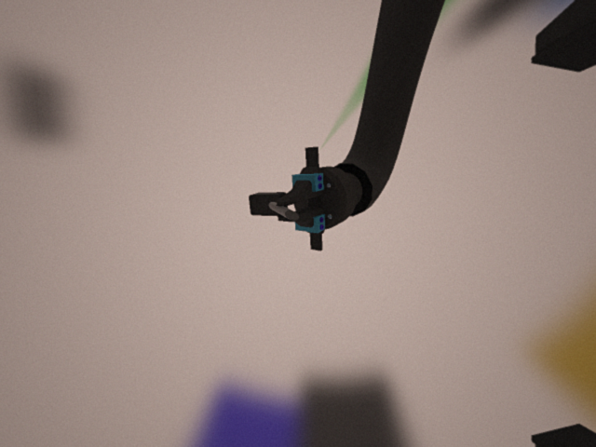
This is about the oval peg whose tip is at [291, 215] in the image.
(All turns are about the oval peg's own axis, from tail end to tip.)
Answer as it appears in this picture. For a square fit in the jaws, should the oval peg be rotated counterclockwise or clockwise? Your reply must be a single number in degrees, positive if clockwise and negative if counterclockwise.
-30
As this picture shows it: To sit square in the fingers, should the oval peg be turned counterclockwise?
Yes
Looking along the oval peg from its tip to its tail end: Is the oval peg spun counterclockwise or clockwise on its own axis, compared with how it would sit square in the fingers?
Clockwise
